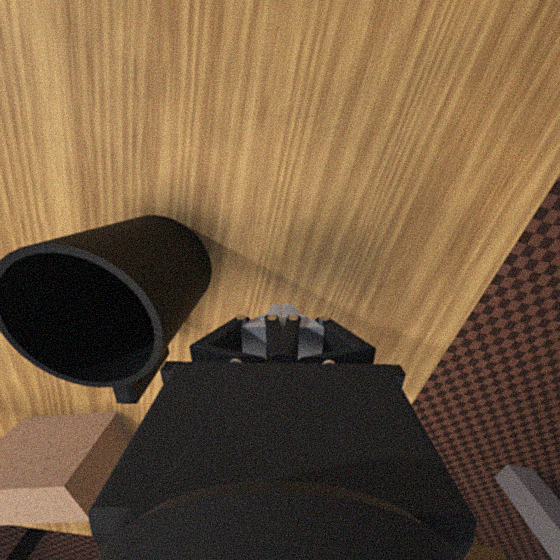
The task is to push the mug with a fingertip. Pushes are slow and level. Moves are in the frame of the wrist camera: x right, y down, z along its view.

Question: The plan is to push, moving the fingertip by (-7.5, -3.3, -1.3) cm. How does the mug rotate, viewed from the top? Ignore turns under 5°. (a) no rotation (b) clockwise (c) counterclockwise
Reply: c

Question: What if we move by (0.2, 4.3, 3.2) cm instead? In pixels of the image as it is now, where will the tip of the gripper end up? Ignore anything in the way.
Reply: (284, 372)

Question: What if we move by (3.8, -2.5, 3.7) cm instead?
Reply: (333, 277)

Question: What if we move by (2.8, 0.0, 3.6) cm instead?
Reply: (320, 311)

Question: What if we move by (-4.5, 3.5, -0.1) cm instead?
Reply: (203, 380)

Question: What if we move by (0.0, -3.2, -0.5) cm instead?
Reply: (282, 264)

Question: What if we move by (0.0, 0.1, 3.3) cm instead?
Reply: (282, 314)
